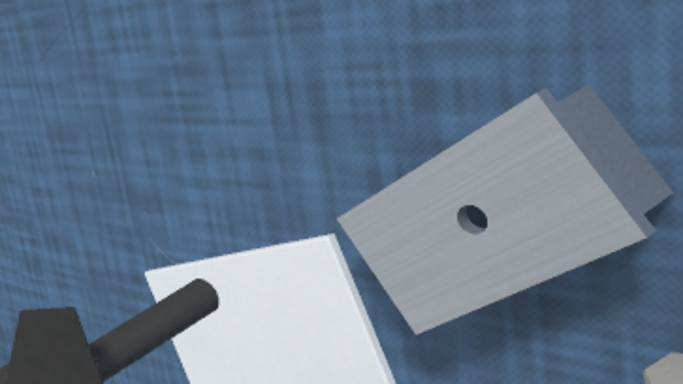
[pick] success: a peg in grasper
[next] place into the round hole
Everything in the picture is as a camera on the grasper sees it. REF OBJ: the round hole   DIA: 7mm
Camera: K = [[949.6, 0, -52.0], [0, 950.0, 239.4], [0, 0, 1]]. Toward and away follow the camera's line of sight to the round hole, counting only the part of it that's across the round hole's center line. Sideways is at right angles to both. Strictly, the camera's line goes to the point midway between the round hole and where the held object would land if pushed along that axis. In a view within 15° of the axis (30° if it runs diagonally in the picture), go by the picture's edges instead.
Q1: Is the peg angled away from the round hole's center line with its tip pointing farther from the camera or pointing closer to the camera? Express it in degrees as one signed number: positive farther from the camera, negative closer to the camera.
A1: -1
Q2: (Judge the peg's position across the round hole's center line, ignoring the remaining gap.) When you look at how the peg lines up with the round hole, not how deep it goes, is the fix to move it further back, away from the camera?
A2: Yes
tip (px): (206, 294)
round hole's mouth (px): (472, 219)
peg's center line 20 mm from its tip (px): (121, 347)
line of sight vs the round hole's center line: 38°
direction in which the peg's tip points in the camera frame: [0.81, -0.41, 0.43]
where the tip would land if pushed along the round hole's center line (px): (491, 136)
